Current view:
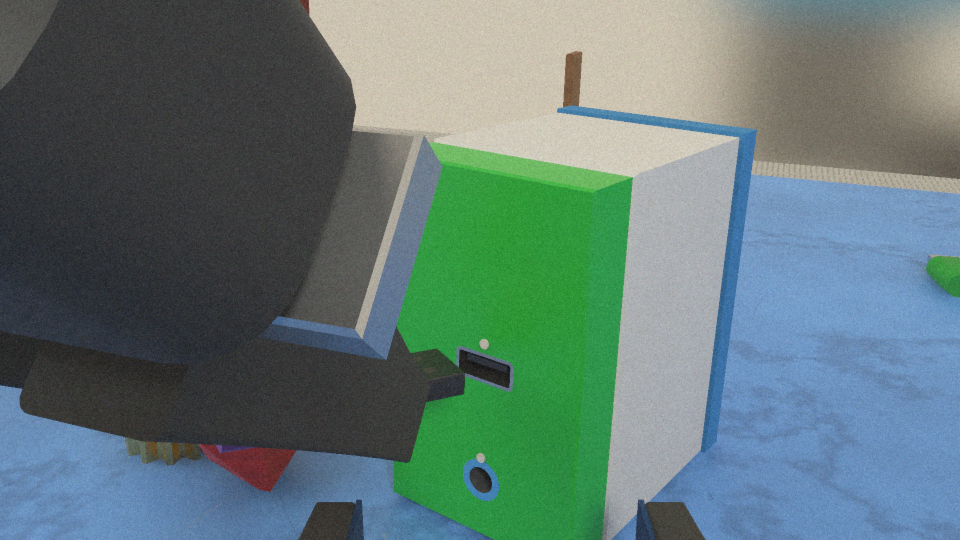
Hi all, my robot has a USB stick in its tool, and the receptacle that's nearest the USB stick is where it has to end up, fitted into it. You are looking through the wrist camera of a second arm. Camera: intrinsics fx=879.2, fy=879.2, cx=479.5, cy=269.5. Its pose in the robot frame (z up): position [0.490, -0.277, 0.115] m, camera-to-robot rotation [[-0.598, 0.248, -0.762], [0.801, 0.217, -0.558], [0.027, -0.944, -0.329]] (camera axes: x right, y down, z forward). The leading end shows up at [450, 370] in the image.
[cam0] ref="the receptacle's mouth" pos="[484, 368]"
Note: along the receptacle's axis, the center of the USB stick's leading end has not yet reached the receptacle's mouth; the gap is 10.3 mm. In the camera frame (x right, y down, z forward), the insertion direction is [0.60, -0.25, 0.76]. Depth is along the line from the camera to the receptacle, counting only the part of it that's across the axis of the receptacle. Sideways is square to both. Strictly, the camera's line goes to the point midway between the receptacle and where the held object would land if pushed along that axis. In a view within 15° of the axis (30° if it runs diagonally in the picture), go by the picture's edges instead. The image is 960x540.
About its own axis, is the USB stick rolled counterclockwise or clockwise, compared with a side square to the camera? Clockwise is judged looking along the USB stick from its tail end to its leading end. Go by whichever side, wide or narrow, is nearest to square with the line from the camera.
clockwise
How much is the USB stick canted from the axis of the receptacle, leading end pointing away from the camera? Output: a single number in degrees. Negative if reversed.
-20
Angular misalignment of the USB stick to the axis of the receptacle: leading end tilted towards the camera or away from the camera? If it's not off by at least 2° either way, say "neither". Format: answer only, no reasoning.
towards
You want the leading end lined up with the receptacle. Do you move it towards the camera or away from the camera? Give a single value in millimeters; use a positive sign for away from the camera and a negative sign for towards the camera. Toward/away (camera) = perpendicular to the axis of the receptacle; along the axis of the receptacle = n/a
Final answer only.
1.9
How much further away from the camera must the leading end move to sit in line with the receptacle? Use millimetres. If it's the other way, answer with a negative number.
1.9
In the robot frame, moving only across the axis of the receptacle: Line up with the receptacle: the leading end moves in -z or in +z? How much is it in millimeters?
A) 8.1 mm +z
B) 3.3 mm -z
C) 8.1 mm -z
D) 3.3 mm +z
B
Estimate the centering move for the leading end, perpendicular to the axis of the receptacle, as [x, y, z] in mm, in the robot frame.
[0.0, 0.2, -3.3]
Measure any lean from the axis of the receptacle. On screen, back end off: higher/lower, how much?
Higher, 16°
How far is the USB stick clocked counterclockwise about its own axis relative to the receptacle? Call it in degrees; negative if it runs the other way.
0
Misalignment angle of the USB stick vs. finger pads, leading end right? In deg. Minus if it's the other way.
42
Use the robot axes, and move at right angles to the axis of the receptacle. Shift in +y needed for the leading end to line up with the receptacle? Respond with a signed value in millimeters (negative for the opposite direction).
0.2
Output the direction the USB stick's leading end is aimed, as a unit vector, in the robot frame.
[-0.90, 0.43, -0.01]
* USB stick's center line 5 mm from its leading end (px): [426, 375]
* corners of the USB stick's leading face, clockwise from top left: [437, 347], [465, 372], [465, 394], [437, 368]
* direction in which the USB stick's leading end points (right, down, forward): [0.89, -0.13, 0.45]
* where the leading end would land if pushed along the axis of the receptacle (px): [483, 352]
